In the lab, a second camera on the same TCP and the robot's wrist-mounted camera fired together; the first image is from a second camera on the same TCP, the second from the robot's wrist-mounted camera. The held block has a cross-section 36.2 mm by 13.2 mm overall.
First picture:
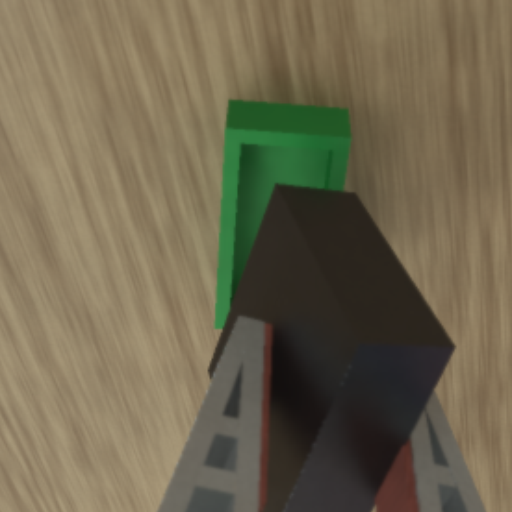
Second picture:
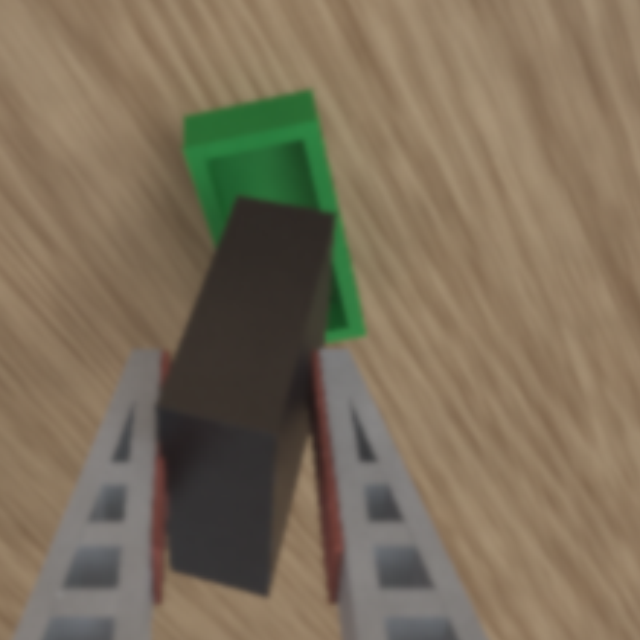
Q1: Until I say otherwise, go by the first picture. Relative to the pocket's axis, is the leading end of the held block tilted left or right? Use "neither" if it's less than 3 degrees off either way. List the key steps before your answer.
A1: Leading end at [278, 284]
30 mm back along its center line: [345, 432]
If it were straight, that would be at [274, 443]
The difference has a component of 70.5 px right
At about 7.83 px/mm, that's 70.5 / 7.83 = 9.0 mm
Its back end leans asin(9.0 / 30) = 17° that way, so its leading end points left
So: Left
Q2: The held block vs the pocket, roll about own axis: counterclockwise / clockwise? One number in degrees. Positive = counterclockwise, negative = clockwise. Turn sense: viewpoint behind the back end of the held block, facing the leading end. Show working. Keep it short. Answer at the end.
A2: Across its leading end, its midline runs from [239, 281] to [316, 287]
Matched to the pocket, that would run from [237, 290] to [318, 278]
So it's rolled about 14° clockwise
So: -14
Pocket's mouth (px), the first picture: [277, 240]
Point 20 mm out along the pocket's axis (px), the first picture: [275, 327]
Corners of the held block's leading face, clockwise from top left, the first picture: [275, 182], [355, 192], [281, 371], [207, 370]
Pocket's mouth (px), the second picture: [281, 248]
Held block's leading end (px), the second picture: [282, 295]
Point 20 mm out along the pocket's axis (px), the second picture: [289, 345]
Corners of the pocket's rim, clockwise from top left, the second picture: [204, 159], [303, 138], [349, 328], [261, 343]
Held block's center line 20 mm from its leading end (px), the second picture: [246, 412]
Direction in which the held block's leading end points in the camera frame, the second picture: [0.28, -0.62, 0.74]
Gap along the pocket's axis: 10.5 mm
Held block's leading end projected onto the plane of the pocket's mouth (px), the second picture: [278, 248]
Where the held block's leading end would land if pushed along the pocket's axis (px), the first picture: [279, 241]
